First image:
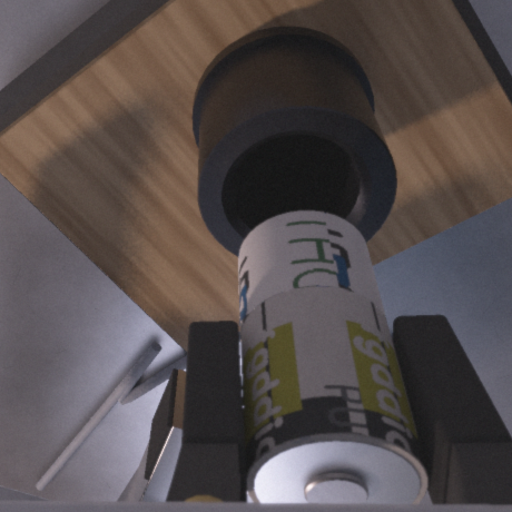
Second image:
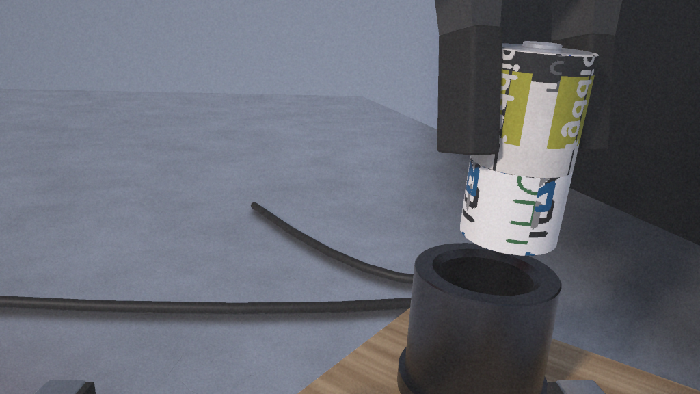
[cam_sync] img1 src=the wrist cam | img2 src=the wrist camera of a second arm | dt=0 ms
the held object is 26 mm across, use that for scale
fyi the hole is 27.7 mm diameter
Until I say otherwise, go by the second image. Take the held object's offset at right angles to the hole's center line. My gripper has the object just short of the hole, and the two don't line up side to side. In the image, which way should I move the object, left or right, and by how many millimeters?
Left, 4 mm
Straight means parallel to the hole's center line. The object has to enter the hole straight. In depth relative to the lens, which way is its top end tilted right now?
Toward the lens
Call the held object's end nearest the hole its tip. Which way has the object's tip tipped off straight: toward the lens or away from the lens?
Away from the lens, by 3°.
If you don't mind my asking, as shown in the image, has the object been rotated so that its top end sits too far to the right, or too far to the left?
Its top end sits 2° too far to the right.
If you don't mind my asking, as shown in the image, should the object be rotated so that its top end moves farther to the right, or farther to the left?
Its top end should move 2° farther to the left.
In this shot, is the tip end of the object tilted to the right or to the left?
It's tilted to the left.
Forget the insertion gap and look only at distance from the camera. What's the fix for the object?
Move it away from the camera.
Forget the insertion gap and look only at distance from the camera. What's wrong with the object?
Too close to the camera.
